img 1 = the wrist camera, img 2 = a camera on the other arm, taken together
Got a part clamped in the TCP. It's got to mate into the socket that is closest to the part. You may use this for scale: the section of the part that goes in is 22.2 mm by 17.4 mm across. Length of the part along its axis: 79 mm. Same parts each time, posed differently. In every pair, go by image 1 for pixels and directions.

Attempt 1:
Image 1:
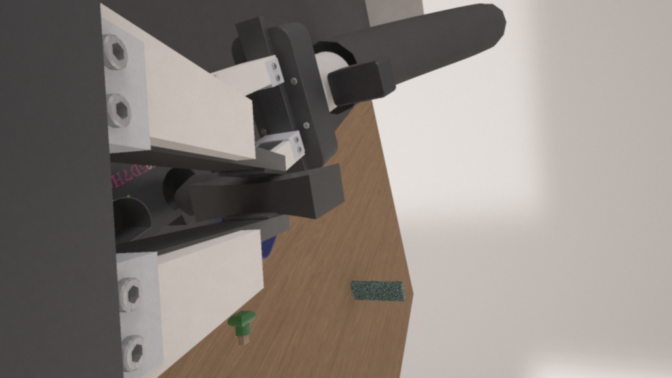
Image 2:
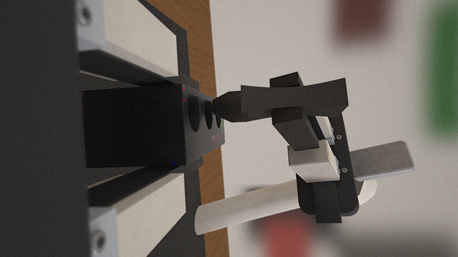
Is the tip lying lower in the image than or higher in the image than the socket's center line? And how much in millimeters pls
lower, 4.6 mm
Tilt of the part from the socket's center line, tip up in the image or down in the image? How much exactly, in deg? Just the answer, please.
0.0°
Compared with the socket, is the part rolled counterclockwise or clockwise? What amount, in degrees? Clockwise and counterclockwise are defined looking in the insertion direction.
clockwise, 14.2°
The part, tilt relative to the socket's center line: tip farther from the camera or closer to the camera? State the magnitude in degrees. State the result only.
0.0°
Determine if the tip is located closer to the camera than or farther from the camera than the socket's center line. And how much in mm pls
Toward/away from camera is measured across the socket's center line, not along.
closer, 2.3 mm

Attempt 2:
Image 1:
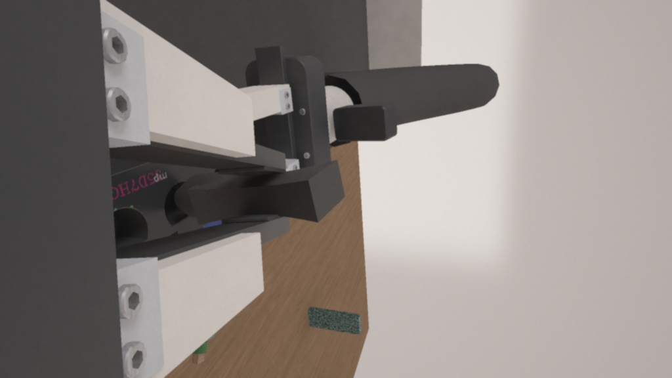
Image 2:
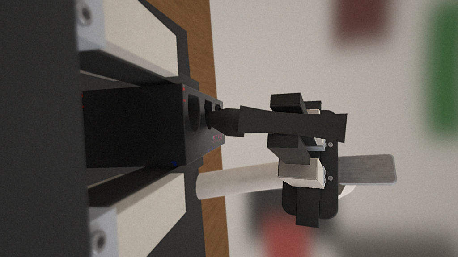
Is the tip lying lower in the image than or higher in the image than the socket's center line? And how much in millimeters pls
higher, 3.2 mm
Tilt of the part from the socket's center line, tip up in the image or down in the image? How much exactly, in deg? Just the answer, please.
down, 6.3°
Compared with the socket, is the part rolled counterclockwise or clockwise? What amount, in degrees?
0.0°
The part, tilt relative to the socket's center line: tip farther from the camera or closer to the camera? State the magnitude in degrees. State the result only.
farther, 4.8°
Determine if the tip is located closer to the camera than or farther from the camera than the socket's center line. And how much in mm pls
closer, 1.5 mm

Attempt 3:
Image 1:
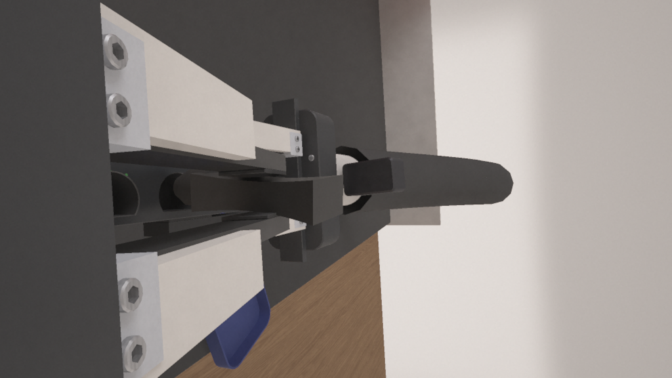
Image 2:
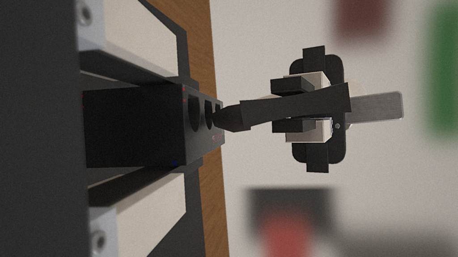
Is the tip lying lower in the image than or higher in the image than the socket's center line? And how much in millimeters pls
higher, 4.4 mm
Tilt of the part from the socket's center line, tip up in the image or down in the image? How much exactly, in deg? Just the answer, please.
up, 6.0°
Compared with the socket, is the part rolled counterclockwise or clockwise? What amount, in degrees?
counterclockwise, 4.7°
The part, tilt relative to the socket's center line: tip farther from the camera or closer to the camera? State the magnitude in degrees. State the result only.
closer, 0.3°
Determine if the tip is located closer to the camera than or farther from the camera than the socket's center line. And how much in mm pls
closer, 0.4 mm

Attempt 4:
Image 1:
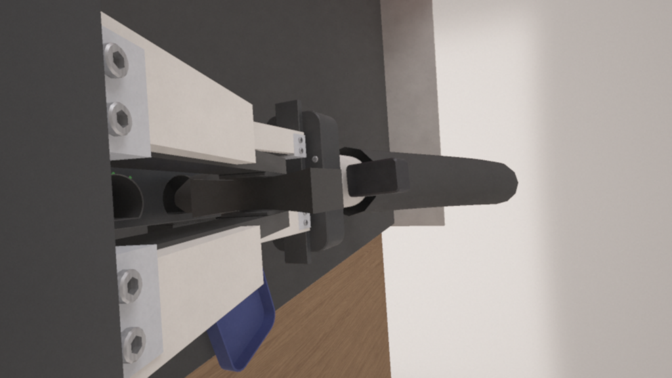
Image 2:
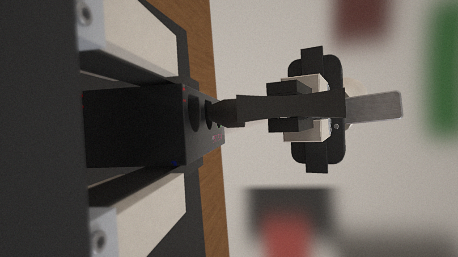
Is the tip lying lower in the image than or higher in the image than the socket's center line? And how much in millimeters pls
0.0 mm
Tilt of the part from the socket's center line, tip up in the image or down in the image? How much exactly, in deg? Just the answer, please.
0.0°
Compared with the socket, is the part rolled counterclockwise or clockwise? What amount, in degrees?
0.0°
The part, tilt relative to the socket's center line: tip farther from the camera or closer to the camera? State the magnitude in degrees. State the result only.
0.0°
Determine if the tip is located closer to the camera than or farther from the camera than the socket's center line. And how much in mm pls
0.0 mm

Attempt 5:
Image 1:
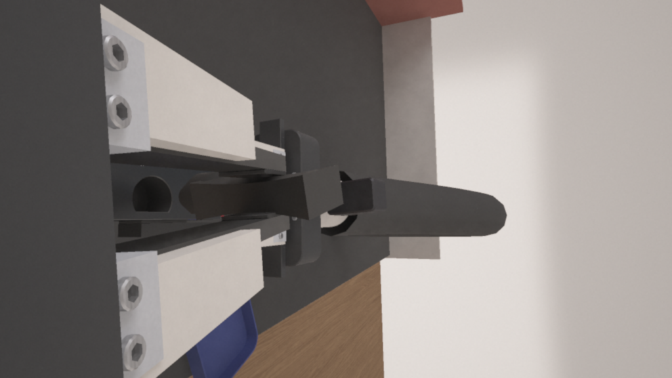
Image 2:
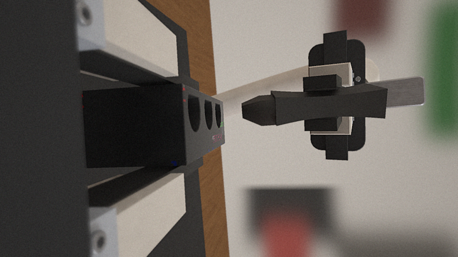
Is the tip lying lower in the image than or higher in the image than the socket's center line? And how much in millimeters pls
lower, 0.3 mm
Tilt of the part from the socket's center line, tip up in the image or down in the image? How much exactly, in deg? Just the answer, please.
up, 0.7°
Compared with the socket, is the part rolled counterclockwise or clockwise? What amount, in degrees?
counterclockwise, 14.9°
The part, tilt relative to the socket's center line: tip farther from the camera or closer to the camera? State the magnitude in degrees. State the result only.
farther, 3.8°
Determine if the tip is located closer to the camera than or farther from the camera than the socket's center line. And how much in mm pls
farther, 2.7 mm

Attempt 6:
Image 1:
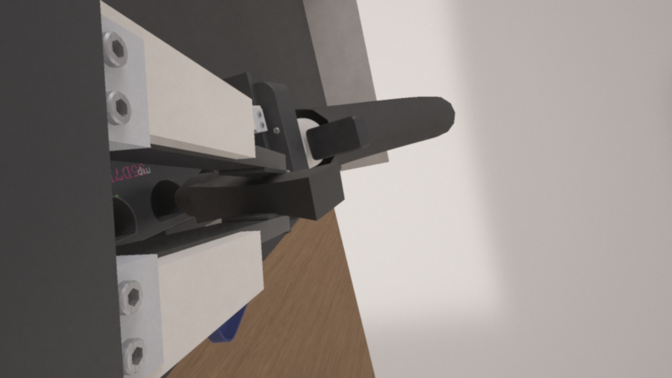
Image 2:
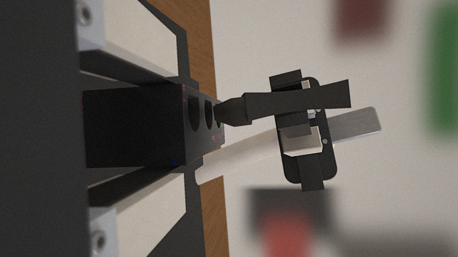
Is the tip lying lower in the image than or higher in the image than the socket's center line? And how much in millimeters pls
higher, 1.0 mm
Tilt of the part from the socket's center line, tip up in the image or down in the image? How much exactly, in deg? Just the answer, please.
up, 5.6°
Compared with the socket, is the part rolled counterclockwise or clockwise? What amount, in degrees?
counterclockwise, 2.1°
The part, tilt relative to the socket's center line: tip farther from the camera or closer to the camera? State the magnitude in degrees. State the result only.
farther, 8.4°
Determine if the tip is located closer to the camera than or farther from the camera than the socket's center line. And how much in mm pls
farther, 4.8 mm
